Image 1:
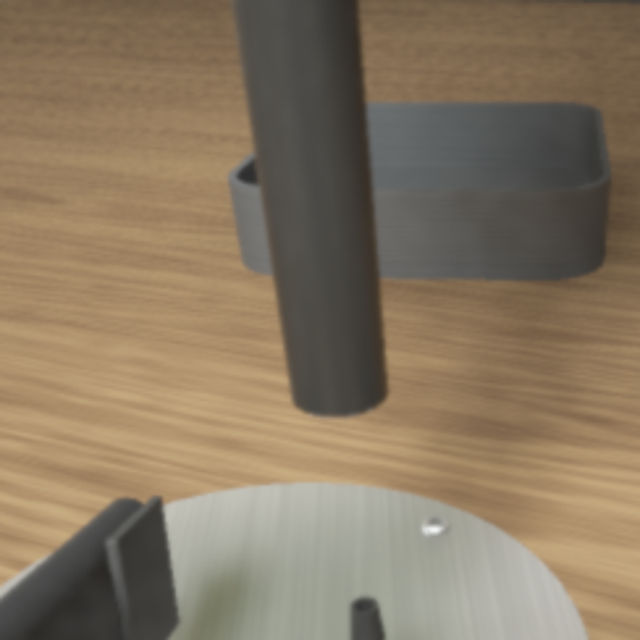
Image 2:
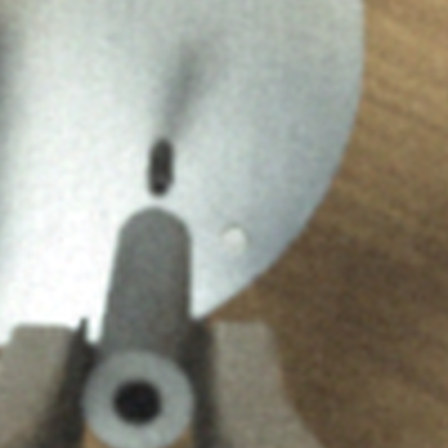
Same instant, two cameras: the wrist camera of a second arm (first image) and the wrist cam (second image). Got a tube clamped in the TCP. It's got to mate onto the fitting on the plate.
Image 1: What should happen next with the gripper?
It's lined up and straight, so guide it straight on.
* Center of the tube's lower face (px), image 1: [340, 396]
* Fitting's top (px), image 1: [364, 605]
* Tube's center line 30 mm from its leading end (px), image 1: [303, 72]
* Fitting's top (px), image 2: [158, 187]
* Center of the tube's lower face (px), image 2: [153, 243]
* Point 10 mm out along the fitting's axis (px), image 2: [156, 205]
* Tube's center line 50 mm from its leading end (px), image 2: [138, 396]
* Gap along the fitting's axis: 0.0284 m
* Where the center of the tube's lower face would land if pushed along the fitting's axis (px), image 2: [159, 188]
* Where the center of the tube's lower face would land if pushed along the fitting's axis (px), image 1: [364, 605]
